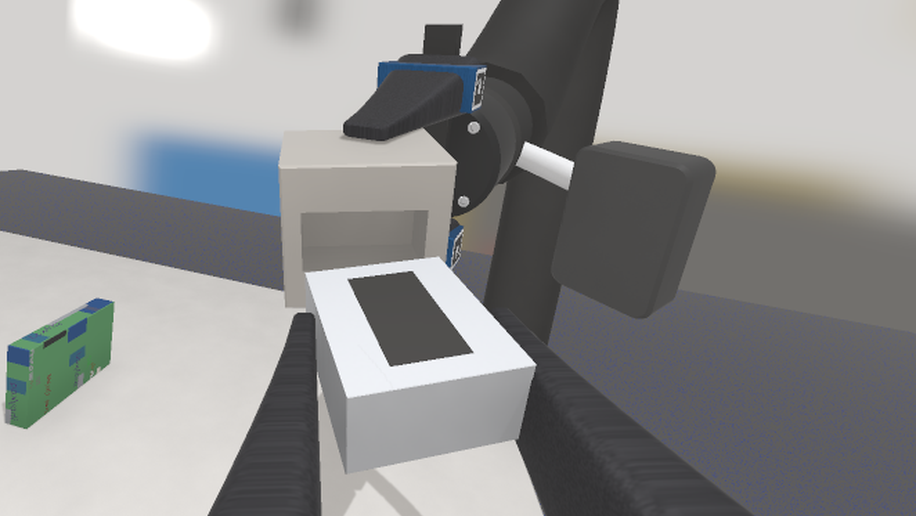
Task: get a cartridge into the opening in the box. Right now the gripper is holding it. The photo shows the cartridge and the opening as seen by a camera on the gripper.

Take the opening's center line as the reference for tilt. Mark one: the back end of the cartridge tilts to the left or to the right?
right
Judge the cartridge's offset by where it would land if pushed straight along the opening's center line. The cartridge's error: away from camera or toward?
Away from the camera.
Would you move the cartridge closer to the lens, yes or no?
Yes
